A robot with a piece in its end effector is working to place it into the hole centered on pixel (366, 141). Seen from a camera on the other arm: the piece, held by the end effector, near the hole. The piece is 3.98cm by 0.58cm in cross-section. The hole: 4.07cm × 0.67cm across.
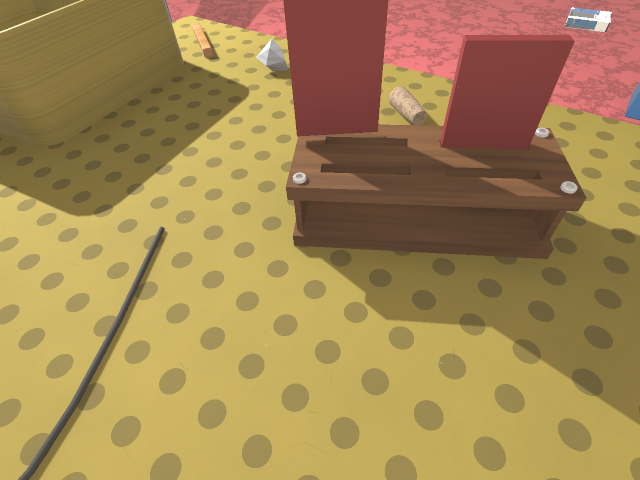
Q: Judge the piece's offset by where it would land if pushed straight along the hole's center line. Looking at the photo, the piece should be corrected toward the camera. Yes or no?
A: Yes
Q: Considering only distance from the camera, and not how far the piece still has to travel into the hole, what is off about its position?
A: It is too far from the camera
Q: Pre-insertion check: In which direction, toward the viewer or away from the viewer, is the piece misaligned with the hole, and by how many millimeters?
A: Away from the viewer, 3 mm
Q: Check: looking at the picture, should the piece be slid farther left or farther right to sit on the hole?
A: Farther right
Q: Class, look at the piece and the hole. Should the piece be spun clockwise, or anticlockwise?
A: clockwise
